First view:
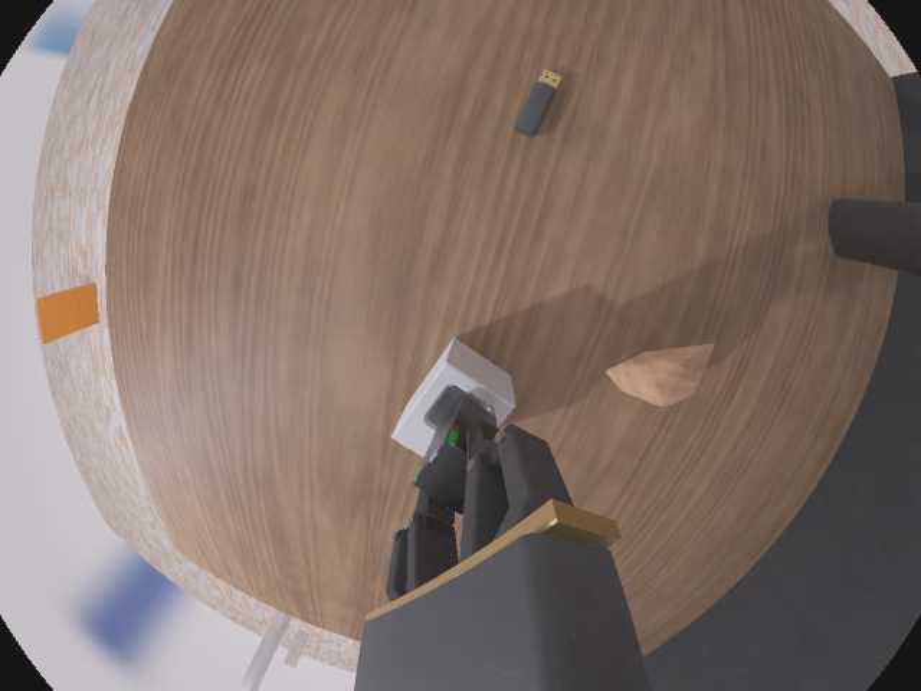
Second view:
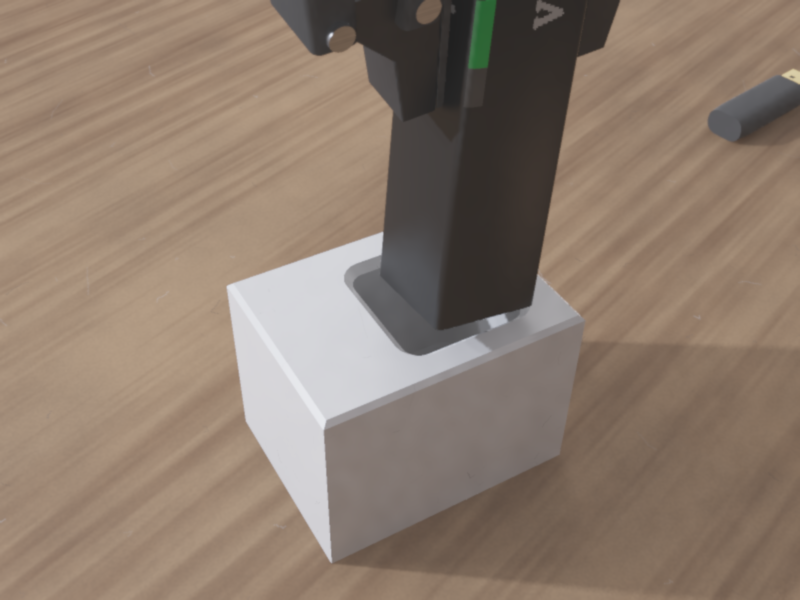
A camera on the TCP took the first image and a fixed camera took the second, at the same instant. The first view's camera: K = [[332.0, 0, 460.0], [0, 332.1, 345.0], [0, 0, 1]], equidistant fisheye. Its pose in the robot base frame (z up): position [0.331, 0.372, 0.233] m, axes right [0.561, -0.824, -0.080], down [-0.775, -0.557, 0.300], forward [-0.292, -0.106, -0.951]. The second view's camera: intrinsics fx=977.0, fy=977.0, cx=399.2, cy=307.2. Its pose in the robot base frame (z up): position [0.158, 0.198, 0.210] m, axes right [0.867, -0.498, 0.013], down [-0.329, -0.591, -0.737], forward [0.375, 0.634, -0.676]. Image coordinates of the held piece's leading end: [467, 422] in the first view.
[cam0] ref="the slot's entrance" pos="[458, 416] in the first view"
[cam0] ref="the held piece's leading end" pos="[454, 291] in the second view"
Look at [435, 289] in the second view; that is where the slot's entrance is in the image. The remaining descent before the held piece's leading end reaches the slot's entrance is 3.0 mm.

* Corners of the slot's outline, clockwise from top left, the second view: [346, 273], [456, 234], [528, 307], [412, 353]
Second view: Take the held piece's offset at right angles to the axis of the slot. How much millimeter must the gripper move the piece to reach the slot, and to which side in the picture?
4.0 mm to the left
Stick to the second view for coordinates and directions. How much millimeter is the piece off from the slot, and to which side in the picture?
4.0 mm to the right
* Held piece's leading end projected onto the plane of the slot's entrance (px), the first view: [467, 419]
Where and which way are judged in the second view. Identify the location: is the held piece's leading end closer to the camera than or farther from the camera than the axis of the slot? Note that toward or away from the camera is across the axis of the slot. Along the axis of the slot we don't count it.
Closer
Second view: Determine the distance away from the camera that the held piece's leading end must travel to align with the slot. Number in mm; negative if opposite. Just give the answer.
3.4
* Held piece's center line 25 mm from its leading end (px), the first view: [463, 439]
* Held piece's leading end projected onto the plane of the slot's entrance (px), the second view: [454, 301]
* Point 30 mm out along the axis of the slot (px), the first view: [453, 446]
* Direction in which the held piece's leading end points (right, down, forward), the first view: [0.09, -0.12, 0.99]
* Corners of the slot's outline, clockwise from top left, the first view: [451, 384], [494, 411], [465, 445], [424, 420]
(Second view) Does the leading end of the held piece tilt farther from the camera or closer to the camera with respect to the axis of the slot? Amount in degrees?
10° closer
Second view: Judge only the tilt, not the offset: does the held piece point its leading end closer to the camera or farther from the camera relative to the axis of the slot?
Closer
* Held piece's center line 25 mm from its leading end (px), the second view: [468, 184]
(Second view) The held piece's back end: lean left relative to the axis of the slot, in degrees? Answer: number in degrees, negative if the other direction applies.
-3
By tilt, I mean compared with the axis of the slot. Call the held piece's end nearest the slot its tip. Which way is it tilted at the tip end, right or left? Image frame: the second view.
left
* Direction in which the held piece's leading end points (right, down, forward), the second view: [-0.08, 0.84, 0.54]
